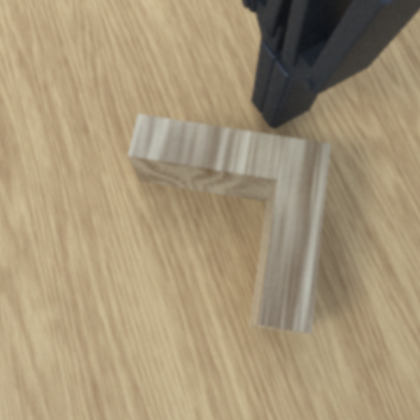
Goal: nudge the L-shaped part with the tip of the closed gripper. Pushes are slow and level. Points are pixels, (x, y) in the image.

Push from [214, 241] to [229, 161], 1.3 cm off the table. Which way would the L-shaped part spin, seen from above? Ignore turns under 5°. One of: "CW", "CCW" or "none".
CW
